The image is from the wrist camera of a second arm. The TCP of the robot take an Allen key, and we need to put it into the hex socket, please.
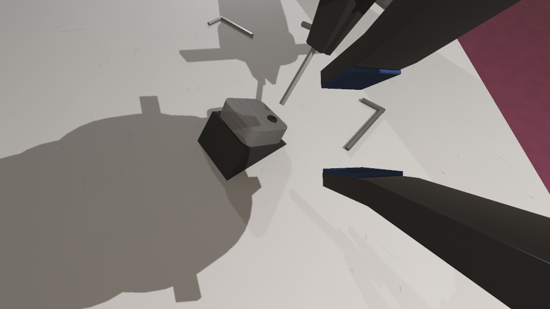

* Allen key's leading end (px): (281, 104)
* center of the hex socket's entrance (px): (272, 117)
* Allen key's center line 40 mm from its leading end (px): (310, 54)
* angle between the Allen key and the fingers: 16°
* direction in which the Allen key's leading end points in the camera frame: [-0.50, 0.83, 0.24]
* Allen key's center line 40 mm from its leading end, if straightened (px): (307, 52)
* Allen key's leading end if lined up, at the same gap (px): (280, 103)
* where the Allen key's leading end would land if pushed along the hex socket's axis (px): (273, 118)
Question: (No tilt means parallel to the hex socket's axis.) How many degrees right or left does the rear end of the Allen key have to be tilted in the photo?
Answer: 4° left.
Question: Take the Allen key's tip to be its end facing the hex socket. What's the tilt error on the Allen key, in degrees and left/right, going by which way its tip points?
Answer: 4° left
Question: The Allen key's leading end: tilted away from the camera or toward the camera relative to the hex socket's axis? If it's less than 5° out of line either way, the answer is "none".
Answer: toward
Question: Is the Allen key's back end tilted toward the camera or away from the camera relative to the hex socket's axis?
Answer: away
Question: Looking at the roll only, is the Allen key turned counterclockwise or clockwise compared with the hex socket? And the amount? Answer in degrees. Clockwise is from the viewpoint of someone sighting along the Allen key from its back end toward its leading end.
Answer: Can't tell exactly from this view: somewhere between 39° clockwise and 42° counterclockwise. A closer look or another angle would help.
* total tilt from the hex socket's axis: 17°
